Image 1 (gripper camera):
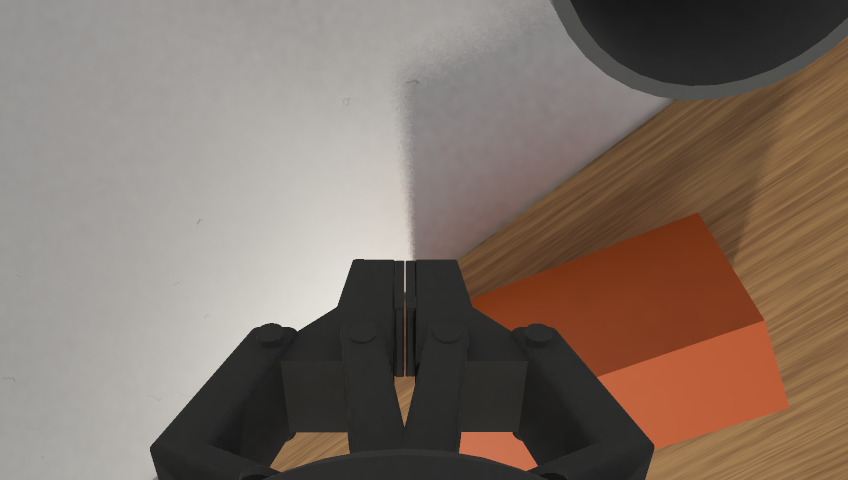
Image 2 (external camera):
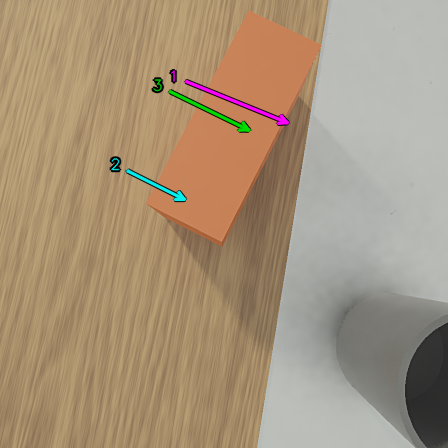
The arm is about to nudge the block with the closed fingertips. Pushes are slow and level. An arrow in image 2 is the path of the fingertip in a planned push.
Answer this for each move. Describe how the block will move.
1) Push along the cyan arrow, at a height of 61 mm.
It slides, and turns counterclockwise by about 20° (seen from above).
